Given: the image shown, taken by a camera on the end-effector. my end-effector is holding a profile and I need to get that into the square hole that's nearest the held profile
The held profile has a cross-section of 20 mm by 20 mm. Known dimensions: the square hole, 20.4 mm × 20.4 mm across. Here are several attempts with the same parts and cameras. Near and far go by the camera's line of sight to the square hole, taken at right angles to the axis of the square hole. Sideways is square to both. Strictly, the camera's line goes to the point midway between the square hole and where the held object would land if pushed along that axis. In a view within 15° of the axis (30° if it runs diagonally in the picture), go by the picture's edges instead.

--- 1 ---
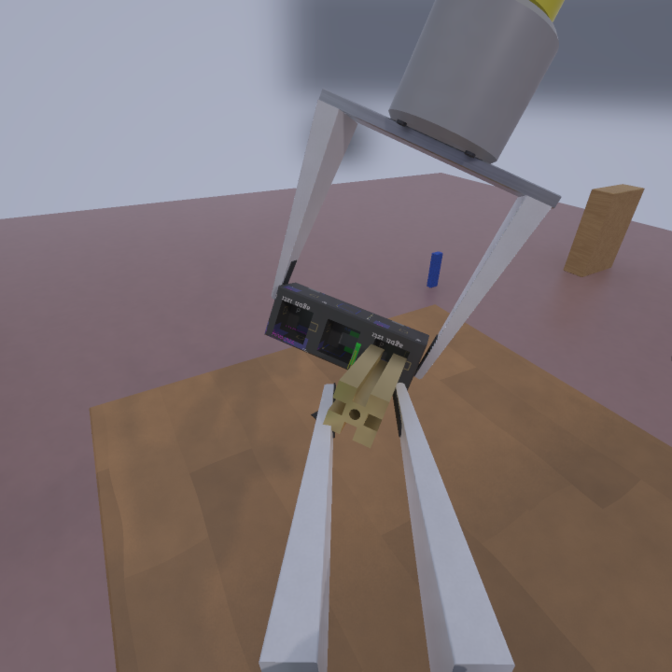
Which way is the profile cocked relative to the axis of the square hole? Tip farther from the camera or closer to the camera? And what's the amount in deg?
0°
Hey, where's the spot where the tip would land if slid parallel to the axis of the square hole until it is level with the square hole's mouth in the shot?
(386,361)

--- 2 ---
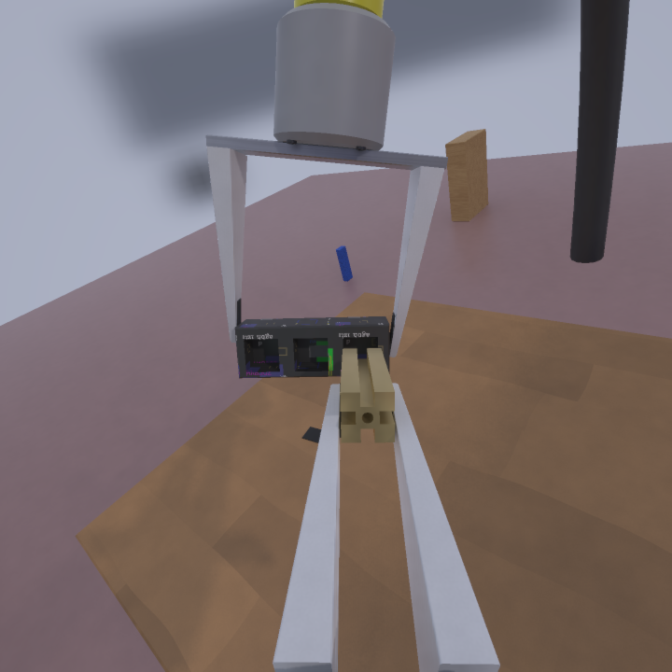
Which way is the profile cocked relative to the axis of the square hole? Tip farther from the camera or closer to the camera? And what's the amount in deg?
0°
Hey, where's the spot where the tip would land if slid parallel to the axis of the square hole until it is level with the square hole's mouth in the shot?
(360,354)

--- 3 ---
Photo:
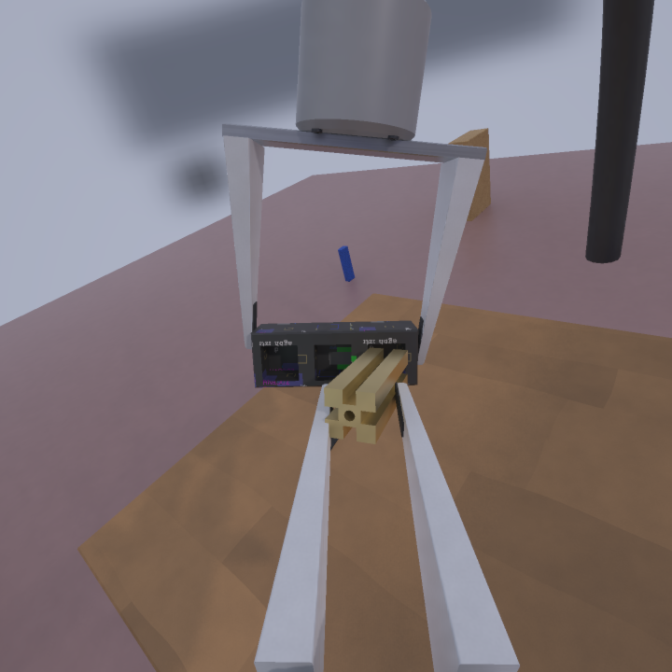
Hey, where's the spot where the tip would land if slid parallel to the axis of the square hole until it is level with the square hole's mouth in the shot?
(386,361)

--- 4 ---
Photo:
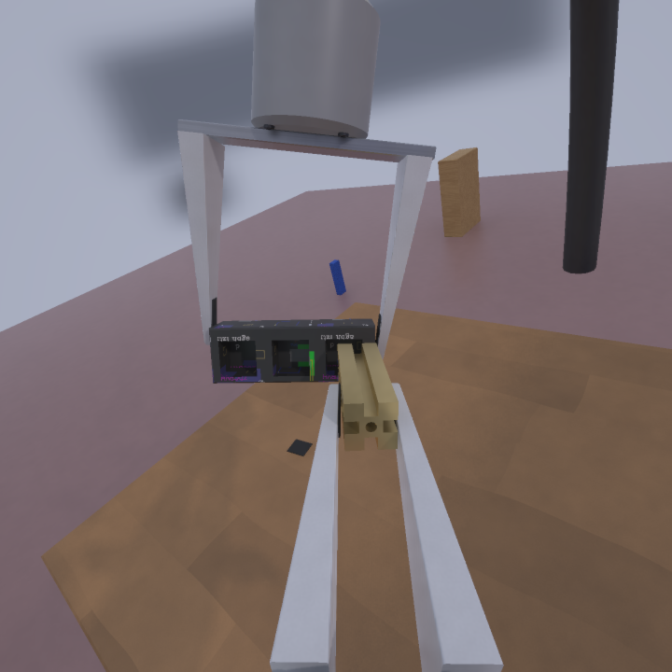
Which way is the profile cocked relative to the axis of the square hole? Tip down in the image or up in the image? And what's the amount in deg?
8° up
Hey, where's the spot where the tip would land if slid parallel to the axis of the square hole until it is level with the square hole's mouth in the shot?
(356,357)

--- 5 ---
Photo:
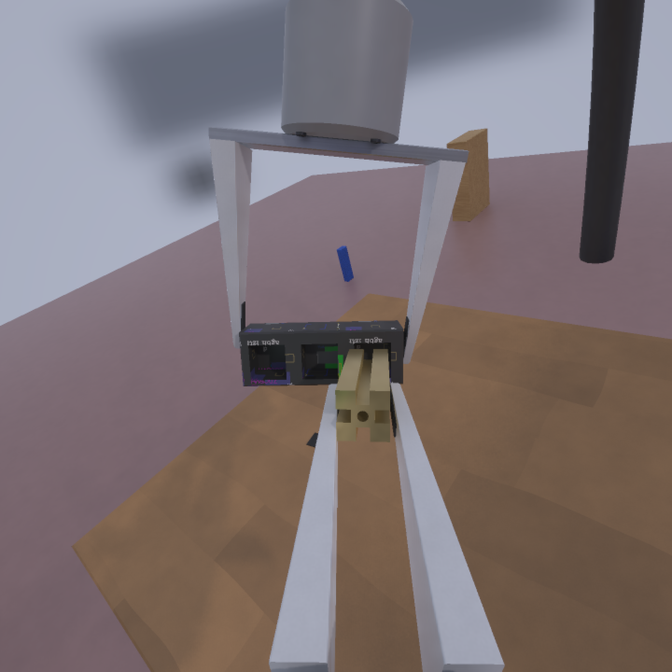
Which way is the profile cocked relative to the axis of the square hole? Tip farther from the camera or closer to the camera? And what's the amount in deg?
2° farther
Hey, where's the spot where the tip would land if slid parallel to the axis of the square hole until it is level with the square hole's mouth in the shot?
(367,361)
